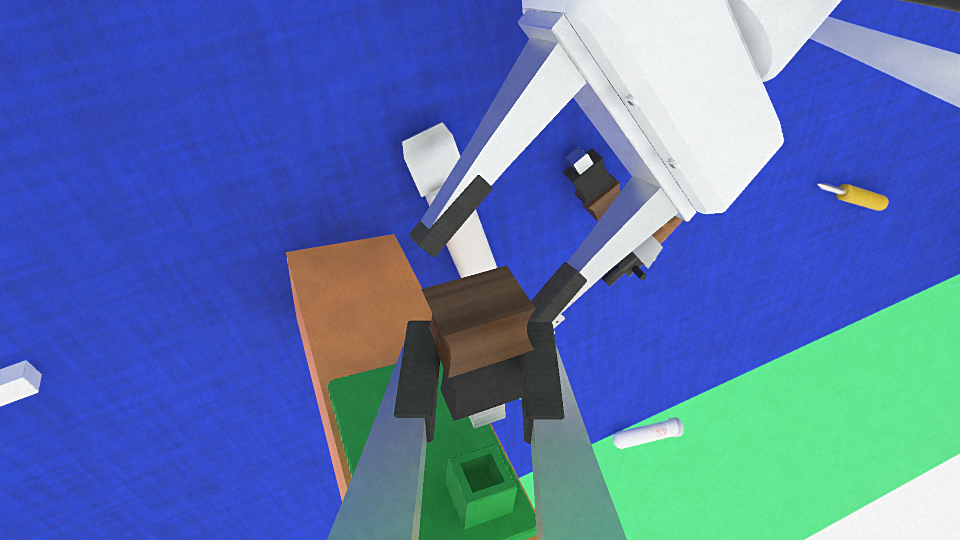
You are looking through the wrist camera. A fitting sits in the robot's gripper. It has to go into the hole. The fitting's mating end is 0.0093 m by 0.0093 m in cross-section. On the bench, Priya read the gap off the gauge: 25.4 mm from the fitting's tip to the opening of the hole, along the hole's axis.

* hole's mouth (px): (482, 472)
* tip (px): (483, 411)
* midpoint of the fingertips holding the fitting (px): (480, 333)
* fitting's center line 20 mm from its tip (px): (481, 364)
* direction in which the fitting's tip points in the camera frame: [0.04, 0.76, 0.64]
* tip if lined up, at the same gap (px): (489, 421)
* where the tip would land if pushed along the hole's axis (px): (477, 462)
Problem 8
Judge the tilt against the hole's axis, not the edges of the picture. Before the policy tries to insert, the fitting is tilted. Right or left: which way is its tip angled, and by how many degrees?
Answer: Right, 6 degrees
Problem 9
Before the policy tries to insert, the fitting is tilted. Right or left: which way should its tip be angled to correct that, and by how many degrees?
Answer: Left, 6 degrees
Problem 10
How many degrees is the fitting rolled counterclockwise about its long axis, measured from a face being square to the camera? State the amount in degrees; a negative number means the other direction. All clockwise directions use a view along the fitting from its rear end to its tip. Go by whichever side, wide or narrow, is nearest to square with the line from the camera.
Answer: 18
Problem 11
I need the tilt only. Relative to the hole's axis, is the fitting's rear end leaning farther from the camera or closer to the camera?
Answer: closer
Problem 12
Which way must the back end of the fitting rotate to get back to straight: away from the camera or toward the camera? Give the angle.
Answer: Away from the camera, 3°
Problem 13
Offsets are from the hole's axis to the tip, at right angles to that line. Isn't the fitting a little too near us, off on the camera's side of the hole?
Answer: No
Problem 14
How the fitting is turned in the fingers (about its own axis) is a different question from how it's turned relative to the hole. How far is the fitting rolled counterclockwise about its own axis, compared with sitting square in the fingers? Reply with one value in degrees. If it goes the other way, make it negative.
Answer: 22
